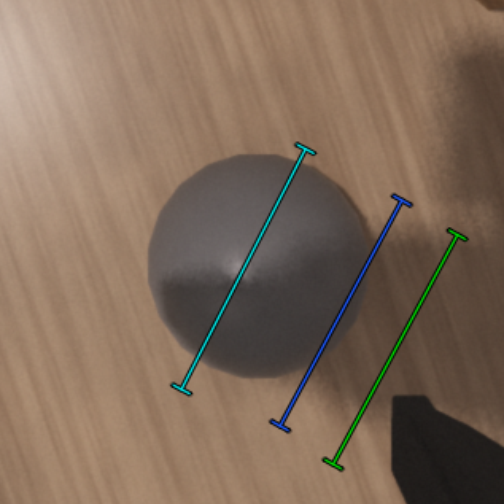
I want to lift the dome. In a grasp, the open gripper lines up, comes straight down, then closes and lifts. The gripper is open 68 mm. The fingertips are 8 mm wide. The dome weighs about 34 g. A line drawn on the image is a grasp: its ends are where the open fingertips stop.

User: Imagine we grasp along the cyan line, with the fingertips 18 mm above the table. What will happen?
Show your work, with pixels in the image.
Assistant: Open fingertips: [181, 389] and [305, 149]
Way in: clear.
The fingers overlap it by 12 mm from their tips.
They meet a corner or a slope.
That's too steep for friction to hold.
Answer: It slips out of the fingers as they lift.
